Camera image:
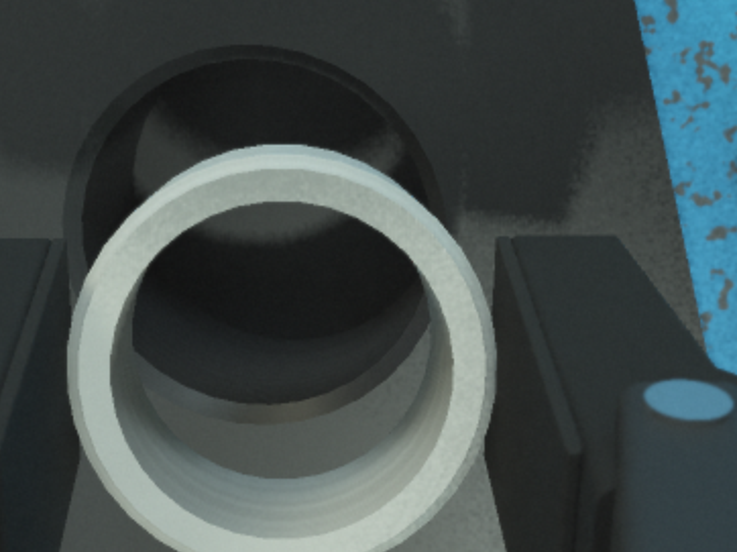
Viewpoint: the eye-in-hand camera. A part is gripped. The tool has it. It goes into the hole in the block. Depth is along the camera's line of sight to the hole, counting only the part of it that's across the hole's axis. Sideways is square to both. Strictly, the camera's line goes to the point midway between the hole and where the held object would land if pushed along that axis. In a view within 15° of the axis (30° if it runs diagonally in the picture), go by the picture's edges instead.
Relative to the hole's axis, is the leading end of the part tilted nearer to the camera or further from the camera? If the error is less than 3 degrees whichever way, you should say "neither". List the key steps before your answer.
Leading end at [281, 333]
10 mm back along its center line: [281, 354]
If it were straight, that would be at [261, 373]
The difference has a component of 25.1 px nearer to the camera
At about 12.45 px/mm, that's 25.1 / 12.45 = 2.0 mm
Its back end leans asin(2.0 / 10) = 12° that way, so its leading end points further from the camera
Final answer: Further
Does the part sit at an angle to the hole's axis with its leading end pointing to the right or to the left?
Left
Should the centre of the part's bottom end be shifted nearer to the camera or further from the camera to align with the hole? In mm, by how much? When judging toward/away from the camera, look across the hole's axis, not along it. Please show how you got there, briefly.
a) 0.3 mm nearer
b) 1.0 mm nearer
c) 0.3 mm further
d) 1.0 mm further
Leading end at [281, 333], hole at [251, 241]
Gap along the axis ≈ 14.3 mm
Pushed straight in, it lands at [305, 286]
Its miss has a component of 11.1 px further from the camera
Scale that way ≈ 10.68 px/mm
Offset = 11.1 / 10.68 = 1.0 mm
Final answer: b
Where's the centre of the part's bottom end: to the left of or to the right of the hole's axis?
Right
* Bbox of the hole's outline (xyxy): [78, 62, 430, 409]
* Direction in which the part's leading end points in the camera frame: [0.01, -0.15, 0.99]
